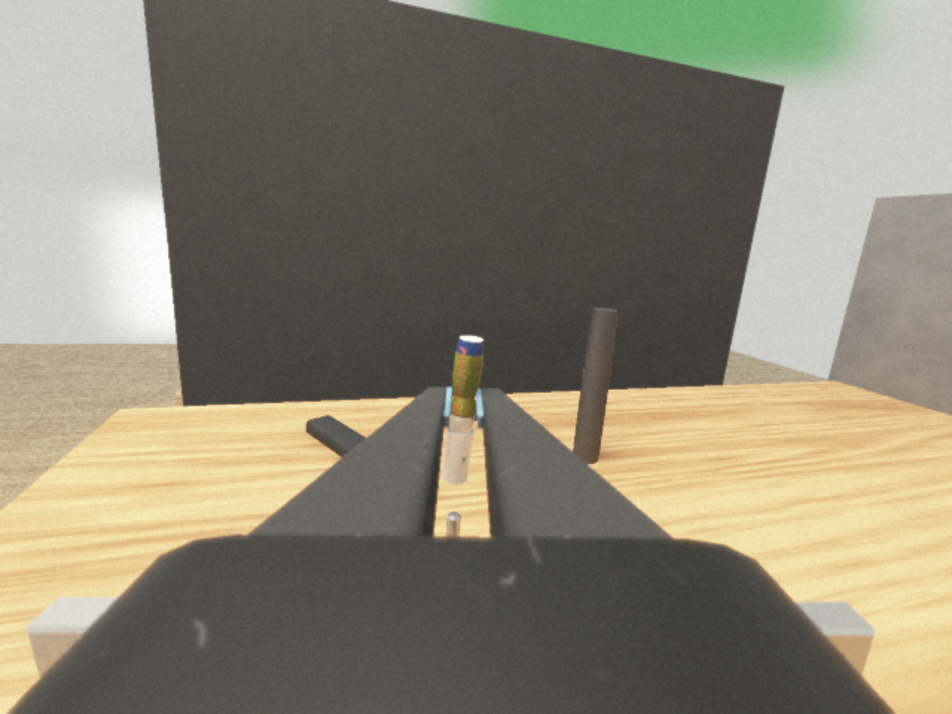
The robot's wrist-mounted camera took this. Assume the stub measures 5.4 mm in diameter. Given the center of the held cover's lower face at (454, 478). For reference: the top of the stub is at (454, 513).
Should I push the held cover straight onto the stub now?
Not yet. Swing the held cover's upper end 3° left, pivoting on its bottom. Move the held cover 1 mm right and 5 mm closer to the camera. Then push it straight on.
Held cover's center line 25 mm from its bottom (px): (462, 417)
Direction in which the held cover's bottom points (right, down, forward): [-0.12, 0.96, 0.24]
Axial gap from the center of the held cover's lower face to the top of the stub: 12 mm
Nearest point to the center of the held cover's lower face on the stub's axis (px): (455, 484)
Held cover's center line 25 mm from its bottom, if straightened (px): (458, 416)
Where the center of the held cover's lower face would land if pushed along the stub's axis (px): (453, 506)
